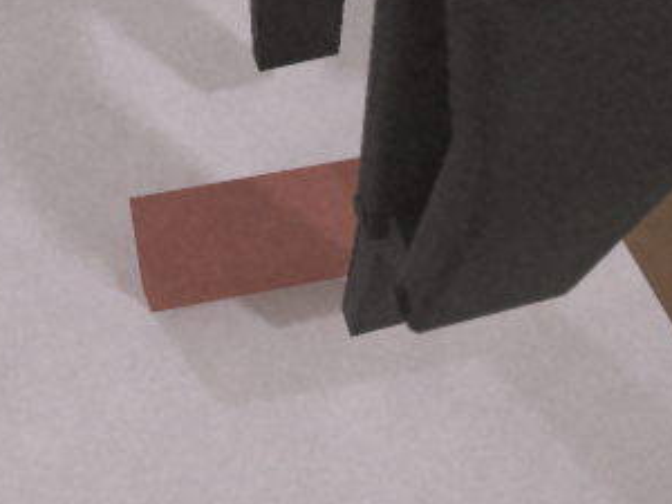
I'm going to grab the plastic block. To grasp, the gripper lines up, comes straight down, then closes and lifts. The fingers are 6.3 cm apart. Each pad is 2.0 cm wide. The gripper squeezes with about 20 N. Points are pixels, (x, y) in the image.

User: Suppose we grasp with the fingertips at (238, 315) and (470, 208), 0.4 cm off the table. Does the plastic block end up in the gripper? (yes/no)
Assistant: no
